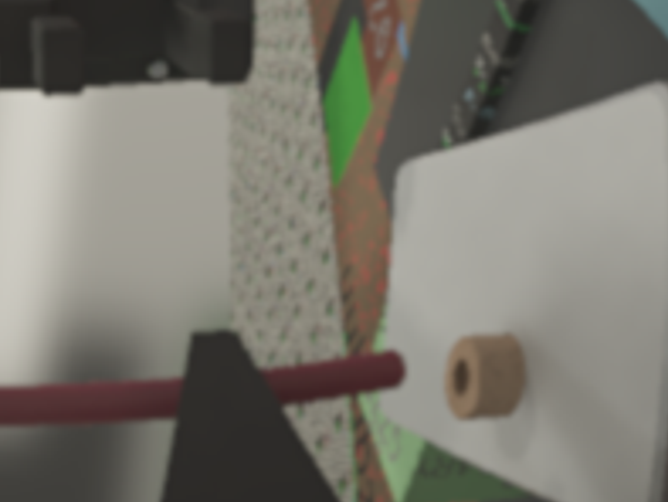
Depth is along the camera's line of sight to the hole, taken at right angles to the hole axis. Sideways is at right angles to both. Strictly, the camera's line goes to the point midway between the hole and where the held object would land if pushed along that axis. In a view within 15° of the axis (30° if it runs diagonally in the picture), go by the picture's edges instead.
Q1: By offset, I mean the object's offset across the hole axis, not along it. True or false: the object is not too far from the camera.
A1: True
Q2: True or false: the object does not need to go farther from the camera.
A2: False
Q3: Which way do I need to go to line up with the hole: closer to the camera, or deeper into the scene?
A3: Deeper into the scene.
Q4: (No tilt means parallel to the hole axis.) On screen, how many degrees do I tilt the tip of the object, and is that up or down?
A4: 9.9°, down
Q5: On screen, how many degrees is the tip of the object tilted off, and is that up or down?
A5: 9.9°, up
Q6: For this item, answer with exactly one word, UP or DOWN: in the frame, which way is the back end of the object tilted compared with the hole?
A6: DOWN
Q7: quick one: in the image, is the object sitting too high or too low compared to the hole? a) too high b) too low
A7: a
